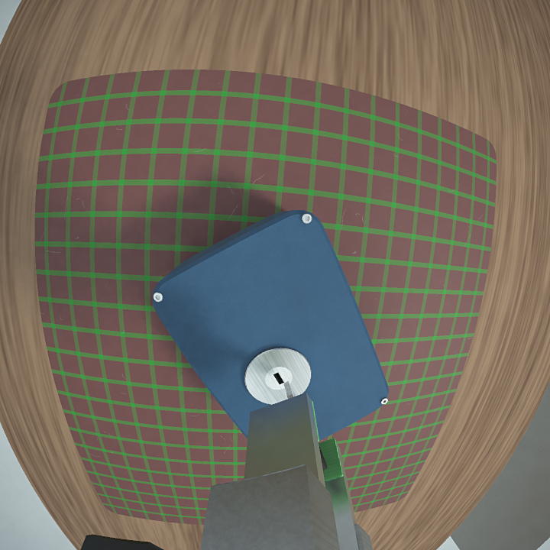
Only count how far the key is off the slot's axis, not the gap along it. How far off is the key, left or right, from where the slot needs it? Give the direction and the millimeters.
3 mm right
